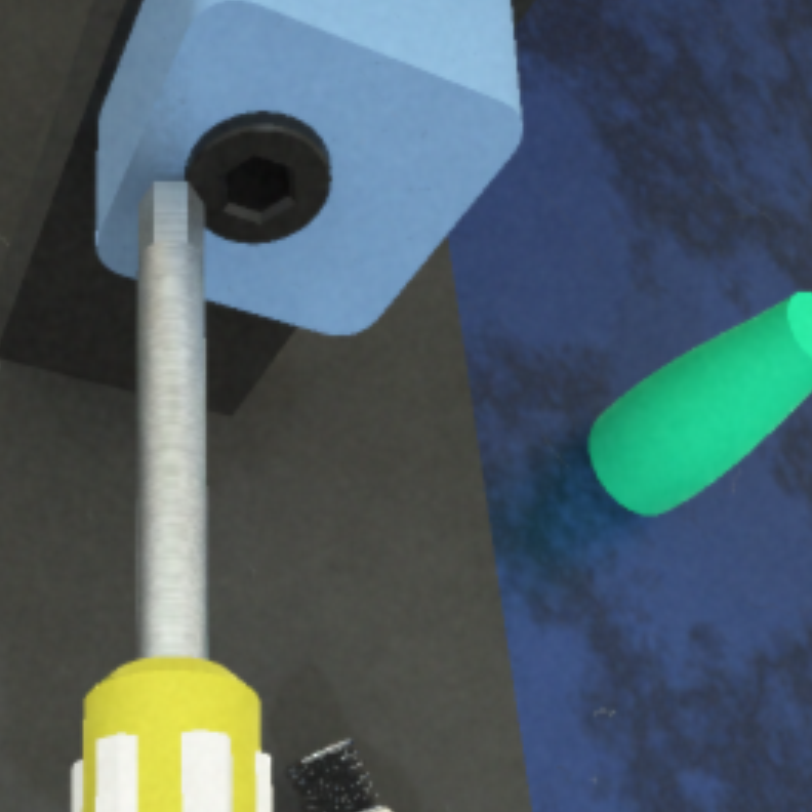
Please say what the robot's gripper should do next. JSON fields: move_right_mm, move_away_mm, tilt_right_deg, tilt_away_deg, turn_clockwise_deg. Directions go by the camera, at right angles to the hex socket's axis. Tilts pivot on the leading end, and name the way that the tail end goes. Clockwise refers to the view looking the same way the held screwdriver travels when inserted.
{"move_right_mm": 11.3, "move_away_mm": -1.0, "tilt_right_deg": 0, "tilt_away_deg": 0, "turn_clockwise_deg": 22}

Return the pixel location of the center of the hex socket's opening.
(257, 190)

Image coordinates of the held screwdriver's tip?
(170, 200)

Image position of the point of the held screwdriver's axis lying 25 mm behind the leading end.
(171, 367)

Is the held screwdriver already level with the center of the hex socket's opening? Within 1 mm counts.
yes

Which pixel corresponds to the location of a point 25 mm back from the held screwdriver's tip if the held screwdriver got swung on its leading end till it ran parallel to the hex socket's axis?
(171, 366)

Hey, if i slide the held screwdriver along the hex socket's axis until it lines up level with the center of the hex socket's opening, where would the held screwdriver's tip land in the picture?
(170, 199)
